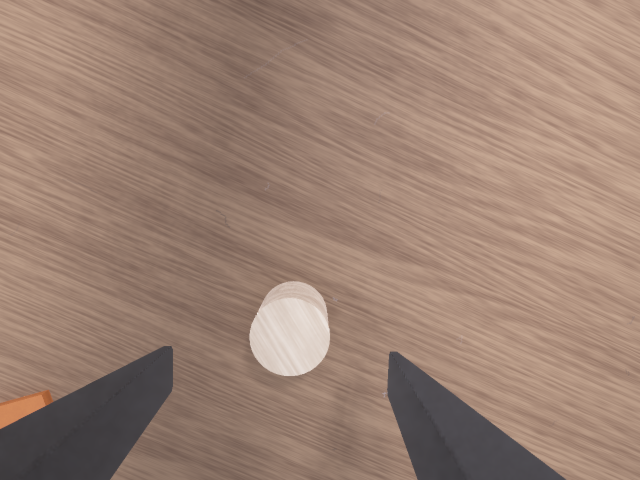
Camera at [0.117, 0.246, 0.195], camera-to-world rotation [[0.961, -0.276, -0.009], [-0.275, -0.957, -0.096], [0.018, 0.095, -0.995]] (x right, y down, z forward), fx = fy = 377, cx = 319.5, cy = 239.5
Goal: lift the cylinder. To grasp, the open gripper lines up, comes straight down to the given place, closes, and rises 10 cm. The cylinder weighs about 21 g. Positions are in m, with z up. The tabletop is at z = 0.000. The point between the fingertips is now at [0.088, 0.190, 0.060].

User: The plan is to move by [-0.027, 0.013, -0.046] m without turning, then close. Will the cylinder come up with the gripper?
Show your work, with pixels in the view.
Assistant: Open fingertips: [146, 316] and [310, 321]
Their height above the table: 0.014 m
Way in: a finger hits the cylinder at [310, 320].
Answer: No.

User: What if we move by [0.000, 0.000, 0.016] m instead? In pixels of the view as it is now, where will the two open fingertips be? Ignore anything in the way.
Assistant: [155, 388] and [397, 393]

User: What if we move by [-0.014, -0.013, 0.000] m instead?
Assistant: [147, 410] and [361, 415]
